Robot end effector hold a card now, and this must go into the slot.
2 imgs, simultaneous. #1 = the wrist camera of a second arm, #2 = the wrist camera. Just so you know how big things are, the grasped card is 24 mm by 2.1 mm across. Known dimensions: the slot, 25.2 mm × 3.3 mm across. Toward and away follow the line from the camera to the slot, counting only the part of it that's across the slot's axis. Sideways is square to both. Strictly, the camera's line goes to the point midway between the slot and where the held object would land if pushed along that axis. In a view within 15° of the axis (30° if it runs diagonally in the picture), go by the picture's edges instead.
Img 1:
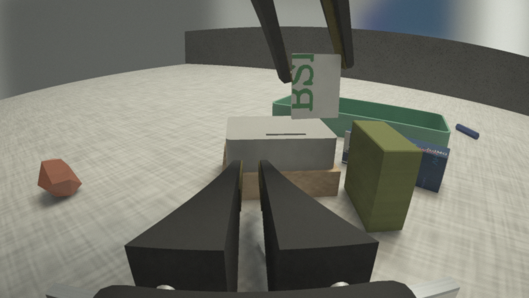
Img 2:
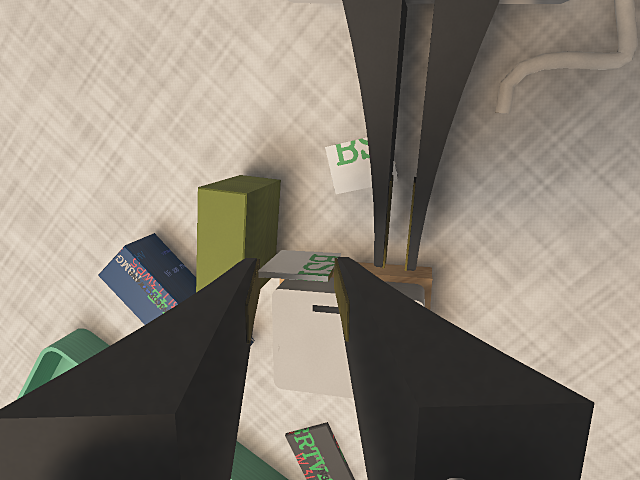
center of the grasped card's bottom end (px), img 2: (311, 254)
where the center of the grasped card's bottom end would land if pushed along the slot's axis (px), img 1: (312, 153)
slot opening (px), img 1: (286, 134)
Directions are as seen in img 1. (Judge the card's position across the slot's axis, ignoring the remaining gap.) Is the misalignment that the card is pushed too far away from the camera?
No
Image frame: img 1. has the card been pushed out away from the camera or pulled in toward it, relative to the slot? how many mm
pulled in toward the camera, 28.6 mm
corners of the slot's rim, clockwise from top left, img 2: (312, 304), (367, 309), (367, 316), (312, 311)
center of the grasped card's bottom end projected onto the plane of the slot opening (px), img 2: (321, 242)
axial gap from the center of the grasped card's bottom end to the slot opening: 19.2 mm
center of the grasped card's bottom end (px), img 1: (314, 117)
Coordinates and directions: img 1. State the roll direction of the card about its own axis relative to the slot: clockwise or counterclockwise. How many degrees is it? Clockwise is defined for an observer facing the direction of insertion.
0 degrees
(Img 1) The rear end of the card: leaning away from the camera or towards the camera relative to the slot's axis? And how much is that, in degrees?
towards, 3 degrees
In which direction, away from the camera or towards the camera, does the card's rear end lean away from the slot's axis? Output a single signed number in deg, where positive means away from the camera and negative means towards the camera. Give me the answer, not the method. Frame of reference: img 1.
-3
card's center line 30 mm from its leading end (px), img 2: (293, 274)
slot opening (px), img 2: (339, 310)
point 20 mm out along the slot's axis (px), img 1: (287, 102)
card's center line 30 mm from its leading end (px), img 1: (316, 58)
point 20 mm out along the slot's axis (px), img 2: (331, 329)
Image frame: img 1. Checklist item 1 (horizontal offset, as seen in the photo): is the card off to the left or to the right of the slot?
Right
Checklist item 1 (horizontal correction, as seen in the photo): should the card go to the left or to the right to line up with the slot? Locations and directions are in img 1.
Left
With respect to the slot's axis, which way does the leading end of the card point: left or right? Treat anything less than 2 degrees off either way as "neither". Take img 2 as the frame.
neither
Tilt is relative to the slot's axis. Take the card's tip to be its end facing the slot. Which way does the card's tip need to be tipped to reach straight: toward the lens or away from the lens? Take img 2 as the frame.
Toward the lens, by 3°.
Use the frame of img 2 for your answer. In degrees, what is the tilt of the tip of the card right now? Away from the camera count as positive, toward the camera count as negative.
+3°
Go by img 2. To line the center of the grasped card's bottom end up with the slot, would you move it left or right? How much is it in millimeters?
right, 22.6 mm
